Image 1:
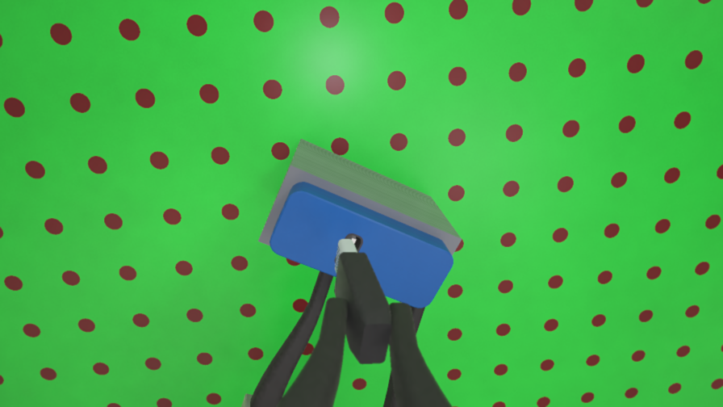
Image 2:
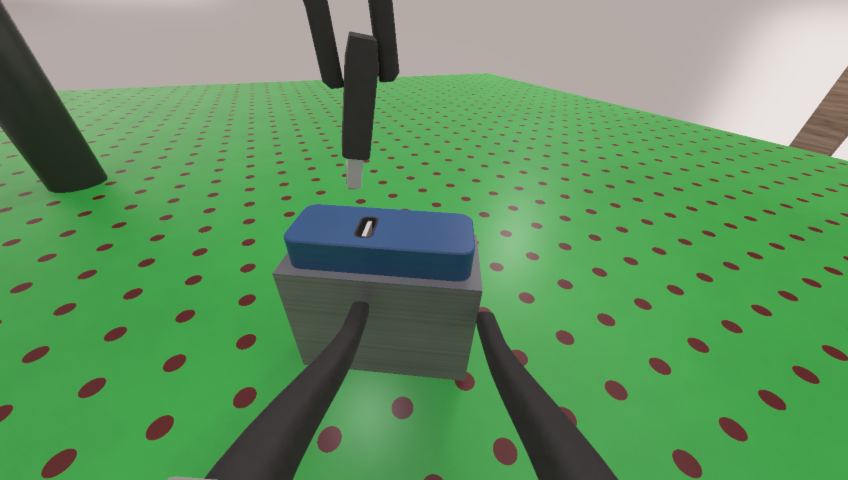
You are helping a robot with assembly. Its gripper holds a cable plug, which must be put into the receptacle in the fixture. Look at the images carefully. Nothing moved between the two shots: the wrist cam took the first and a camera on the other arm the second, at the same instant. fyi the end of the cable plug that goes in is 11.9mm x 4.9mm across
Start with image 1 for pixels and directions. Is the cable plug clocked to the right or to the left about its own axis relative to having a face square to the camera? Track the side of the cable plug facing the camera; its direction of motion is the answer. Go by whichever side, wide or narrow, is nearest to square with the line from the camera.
Right

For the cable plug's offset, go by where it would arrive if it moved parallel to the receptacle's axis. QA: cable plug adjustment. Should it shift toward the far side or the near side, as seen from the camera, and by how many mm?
Far side, 6.0 mm

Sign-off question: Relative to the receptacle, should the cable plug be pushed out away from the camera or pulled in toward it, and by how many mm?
Out away from the camera, 6.0 mm

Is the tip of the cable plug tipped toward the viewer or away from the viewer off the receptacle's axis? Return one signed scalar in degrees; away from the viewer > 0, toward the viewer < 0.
-4.9

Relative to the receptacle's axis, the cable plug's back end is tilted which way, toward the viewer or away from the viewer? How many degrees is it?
Away, 4.9°

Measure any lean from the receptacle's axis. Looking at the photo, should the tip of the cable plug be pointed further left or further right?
It should be pointed further right.

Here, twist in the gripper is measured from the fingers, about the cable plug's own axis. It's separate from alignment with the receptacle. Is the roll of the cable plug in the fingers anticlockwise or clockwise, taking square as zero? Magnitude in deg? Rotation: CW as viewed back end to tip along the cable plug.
Clockwise, 4.1°

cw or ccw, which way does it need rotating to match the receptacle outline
cw

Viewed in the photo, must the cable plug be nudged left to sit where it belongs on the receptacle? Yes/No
No

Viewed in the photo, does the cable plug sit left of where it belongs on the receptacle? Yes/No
Yes
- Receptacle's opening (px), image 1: [348, 251]
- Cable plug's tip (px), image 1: [343, 255]
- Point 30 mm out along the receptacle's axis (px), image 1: [352, 294]
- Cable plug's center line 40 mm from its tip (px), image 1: [373, 339]
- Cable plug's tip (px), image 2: [353, 180]
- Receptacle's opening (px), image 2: [366, 226]
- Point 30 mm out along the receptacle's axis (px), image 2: [358, 143]
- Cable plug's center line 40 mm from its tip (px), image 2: [362, 43]
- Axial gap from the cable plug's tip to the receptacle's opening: 15.5 mm
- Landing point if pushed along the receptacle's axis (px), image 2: [357, 219]
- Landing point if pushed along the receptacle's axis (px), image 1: [342, 236]
